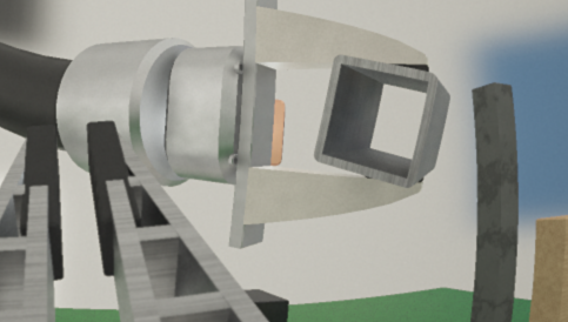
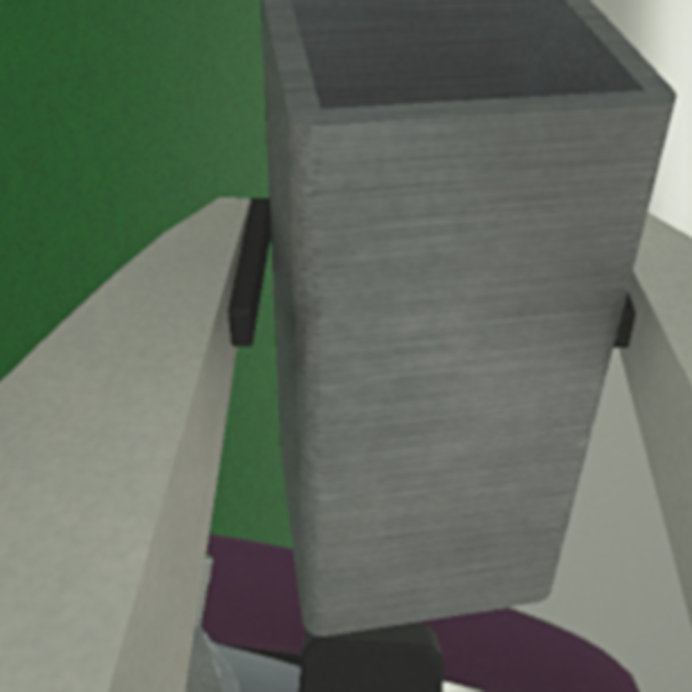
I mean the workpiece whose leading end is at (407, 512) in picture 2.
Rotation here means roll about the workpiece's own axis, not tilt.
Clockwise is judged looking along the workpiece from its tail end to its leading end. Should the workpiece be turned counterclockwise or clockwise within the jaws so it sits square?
clockwise
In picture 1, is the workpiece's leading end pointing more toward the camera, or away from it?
toward
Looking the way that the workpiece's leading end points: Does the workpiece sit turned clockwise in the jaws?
no
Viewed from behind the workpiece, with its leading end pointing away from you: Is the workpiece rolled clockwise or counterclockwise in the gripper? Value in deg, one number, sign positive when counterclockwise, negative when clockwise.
10
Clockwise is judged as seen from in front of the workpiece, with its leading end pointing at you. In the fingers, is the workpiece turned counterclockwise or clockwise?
clockwise
